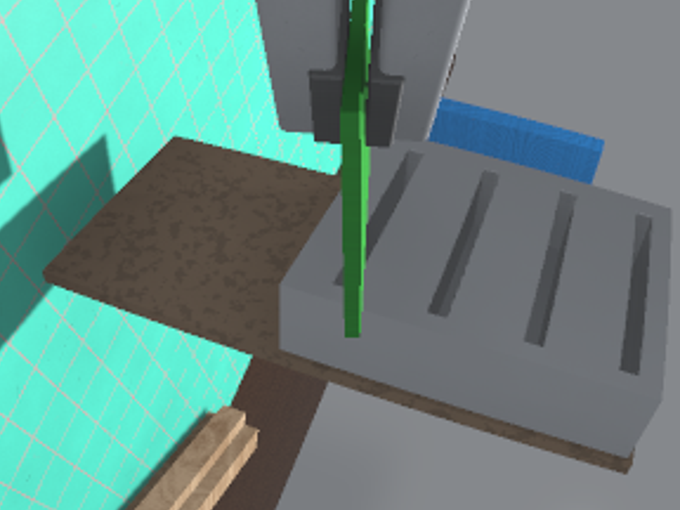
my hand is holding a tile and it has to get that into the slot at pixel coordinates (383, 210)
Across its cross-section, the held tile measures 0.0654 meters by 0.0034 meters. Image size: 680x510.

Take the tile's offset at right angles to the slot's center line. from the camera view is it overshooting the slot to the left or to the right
to the left
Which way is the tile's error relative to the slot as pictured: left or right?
Left
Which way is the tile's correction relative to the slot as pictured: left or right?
Right
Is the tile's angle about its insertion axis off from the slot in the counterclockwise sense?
Yes.
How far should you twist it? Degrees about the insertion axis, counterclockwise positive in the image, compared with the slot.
-17
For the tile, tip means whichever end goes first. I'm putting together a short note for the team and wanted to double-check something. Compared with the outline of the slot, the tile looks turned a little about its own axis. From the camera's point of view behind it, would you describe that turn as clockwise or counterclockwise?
Counterclockwise
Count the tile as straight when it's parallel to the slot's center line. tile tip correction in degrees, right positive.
-4
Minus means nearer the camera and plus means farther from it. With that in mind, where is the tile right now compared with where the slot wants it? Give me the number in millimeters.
-26.6 mm
